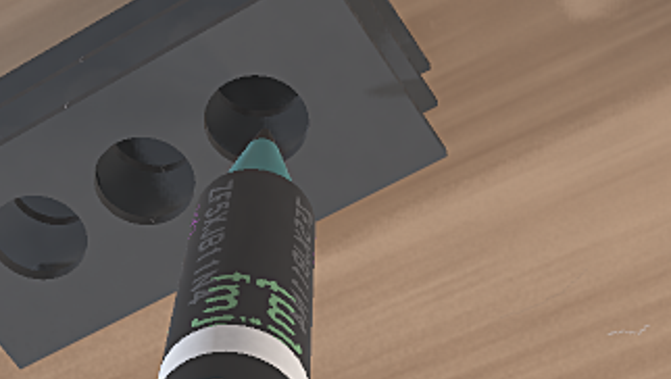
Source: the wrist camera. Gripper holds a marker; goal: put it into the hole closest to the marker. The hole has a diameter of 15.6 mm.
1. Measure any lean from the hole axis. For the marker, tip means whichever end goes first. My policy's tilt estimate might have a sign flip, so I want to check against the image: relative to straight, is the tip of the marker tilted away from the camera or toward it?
The tip is tilted away from the camera.
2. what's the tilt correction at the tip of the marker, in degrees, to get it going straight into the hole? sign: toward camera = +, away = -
+5°
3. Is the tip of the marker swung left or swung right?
It's swung right.
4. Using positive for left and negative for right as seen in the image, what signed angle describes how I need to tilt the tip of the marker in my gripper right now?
2°
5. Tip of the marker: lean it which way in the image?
Left
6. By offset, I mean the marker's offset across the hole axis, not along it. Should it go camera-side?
No.
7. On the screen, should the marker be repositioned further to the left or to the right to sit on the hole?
It should be repositioned further to the left.
